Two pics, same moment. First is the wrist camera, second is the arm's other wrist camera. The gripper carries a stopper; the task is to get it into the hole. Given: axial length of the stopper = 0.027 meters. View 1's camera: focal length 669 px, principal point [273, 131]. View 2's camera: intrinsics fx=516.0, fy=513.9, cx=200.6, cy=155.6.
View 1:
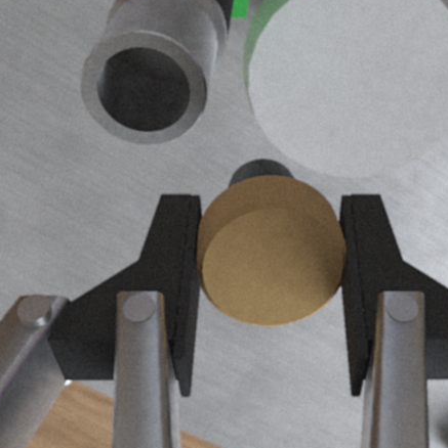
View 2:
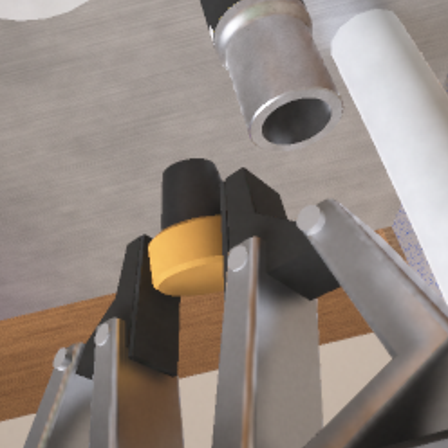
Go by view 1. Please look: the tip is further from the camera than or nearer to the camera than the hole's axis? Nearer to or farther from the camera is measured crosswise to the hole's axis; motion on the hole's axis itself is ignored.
Further
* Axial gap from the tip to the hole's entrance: 7.8 mm
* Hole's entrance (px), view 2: [296, 122]
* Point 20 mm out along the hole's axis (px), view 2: [322, 188]
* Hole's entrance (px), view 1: [143, 90]
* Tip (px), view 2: [189, 172]
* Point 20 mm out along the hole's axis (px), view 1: [123, 139]
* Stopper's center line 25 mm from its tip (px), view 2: [208, 271]
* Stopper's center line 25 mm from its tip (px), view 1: [272, 262]
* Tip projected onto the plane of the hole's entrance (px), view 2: [184, 147]

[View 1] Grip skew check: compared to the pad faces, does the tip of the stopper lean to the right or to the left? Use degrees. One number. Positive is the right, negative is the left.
-4

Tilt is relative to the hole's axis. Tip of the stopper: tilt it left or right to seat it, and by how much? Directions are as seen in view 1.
Right by 4°

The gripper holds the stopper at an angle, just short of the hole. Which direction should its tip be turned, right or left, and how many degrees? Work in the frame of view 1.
Right, 4 degrees
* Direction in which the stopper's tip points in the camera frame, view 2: [-0.18, -0.85, 0.49]
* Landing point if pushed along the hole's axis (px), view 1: [262, 168]
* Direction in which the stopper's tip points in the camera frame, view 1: [-0.08, -0.40, 0.91]

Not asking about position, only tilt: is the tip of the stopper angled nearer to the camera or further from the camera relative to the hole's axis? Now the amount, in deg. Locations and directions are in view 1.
Further, 5°

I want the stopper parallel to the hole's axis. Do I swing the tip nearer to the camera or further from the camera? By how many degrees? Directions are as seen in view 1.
Nearer, 5°
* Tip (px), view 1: [262, 188]

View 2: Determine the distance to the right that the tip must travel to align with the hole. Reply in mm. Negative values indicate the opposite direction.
28.8

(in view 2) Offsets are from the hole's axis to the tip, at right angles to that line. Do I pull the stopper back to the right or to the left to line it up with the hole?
right
